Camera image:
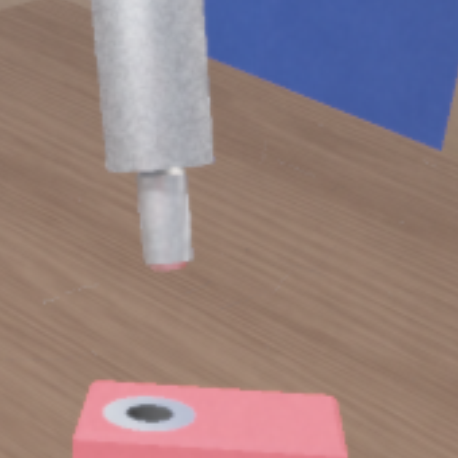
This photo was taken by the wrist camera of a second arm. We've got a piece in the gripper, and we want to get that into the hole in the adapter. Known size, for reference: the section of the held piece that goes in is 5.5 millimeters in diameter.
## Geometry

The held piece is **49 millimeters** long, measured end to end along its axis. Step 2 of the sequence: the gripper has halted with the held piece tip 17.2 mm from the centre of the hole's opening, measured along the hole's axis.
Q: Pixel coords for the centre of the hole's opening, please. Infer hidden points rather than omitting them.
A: (149, 413)
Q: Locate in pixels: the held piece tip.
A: (168, 267)
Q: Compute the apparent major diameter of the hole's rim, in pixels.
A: 49 px
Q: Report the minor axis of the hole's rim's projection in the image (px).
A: 18 px
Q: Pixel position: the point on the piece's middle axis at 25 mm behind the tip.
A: (149, 28)
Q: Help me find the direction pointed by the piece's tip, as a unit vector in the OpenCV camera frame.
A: [0.08, 0.94, 0.33]
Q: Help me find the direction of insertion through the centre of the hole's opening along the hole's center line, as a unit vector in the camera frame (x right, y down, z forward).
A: [-0.05, 0.90, 0.43]
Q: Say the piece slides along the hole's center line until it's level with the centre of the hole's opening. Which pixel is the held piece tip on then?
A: (162, 410)
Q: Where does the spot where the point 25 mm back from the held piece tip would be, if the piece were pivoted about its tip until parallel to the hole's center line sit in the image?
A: (179, 29)
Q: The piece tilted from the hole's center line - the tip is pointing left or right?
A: right
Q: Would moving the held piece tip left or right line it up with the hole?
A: left
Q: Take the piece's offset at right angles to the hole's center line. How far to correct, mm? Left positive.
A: 1 mm
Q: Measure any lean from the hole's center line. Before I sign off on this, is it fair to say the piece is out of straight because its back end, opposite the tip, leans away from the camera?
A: Yes
